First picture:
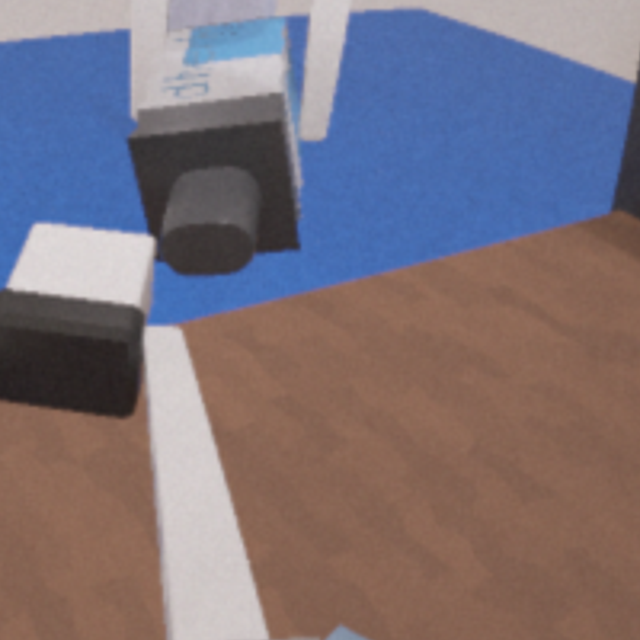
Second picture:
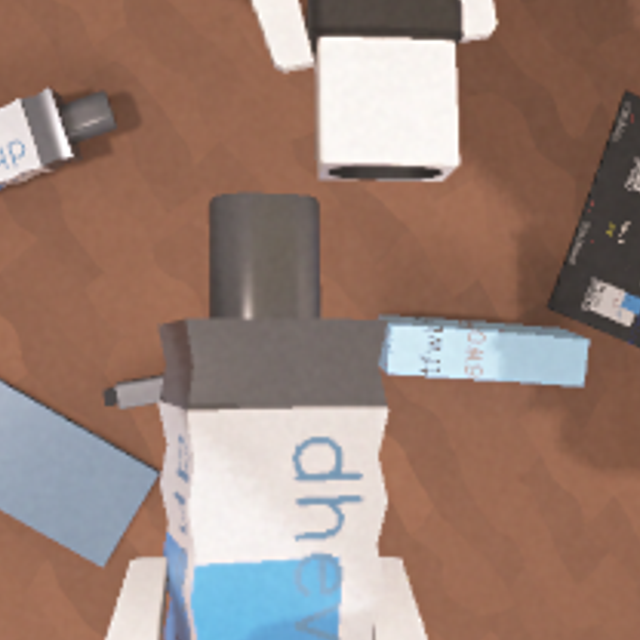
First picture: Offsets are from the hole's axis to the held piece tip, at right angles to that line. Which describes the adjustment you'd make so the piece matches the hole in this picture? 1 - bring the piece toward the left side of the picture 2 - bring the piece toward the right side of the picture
1
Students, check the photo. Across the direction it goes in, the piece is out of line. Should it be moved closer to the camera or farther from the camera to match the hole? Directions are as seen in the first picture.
Farther
